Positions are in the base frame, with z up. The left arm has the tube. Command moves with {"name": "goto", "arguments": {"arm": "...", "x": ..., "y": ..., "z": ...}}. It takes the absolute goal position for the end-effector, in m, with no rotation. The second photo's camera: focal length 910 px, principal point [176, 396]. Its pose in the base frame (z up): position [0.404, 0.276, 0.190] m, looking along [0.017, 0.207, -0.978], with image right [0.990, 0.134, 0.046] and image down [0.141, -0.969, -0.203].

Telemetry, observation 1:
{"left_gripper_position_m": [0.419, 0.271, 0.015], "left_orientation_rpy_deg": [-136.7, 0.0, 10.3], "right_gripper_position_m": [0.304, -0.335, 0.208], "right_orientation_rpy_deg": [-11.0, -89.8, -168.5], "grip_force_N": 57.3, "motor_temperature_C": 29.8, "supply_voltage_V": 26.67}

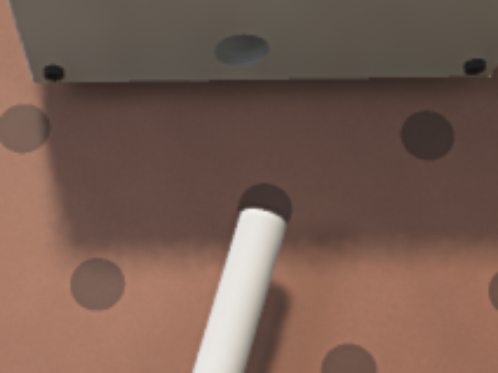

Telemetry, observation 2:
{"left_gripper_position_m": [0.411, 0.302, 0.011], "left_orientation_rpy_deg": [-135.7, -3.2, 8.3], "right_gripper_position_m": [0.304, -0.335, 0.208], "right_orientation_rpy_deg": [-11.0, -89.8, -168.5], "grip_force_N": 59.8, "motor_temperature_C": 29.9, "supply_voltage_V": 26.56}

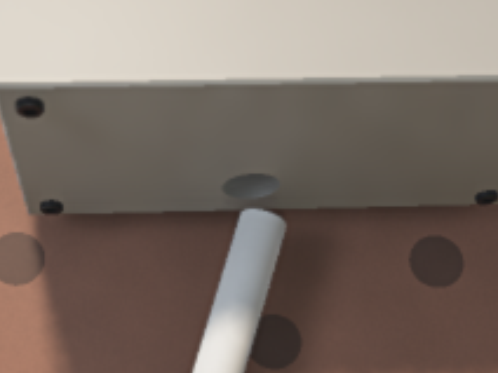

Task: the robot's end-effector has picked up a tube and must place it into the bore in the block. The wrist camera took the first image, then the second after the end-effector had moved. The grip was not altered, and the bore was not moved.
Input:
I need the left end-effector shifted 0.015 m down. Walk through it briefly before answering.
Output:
Now at [0.411, 0.302, 0.011]
Move by [0.000, 0.000, -0.015]
x: 0.411 + 0.000 = 0.411
y: 0.302 + 0.000 = 0.302
z: 0.011 - 0.015 = -0.004
Final answer: {"name": "goto", "arguments": {"arm": "left", "x": 0.411, "y": 0.302, "z": -0.004}}
